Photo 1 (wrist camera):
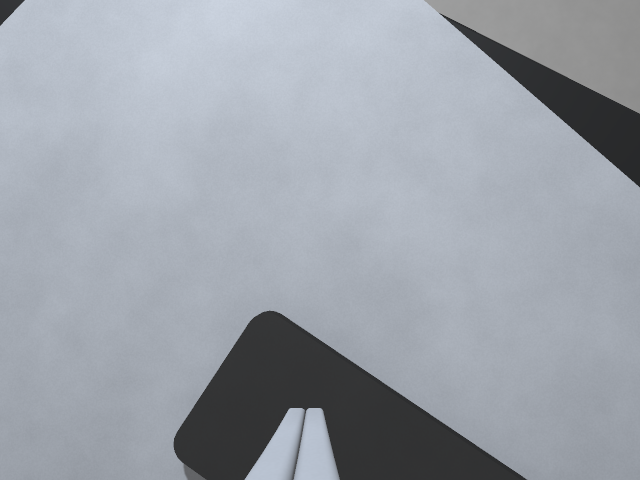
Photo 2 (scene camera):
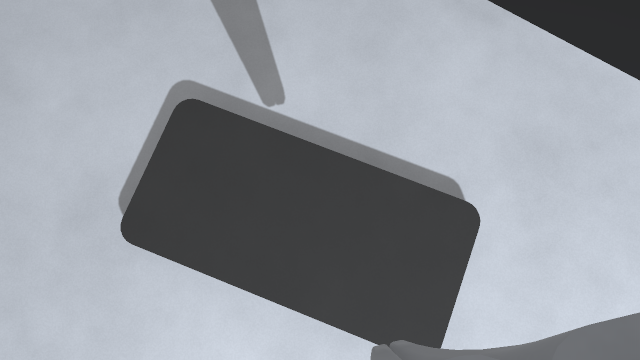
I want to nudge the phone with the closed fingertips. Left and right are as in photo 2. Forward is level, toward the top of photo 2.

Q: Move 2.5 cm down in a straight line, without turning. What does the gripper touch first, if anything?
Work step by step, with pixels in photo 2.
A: Path of the gripper's tip: (391, 357) to (377, 334)
Height above the table: 6.7 cm to 4.2 cm
Nothing is in the way.
Answer: Nothing
